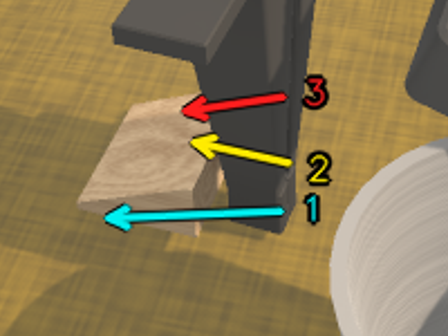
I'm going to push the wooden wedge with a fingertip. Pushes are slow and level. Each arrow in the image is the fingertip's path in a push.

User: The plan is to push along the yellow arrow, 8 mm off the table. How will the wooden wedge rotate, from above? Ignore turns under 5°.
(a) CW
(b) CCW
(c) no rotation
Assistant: b
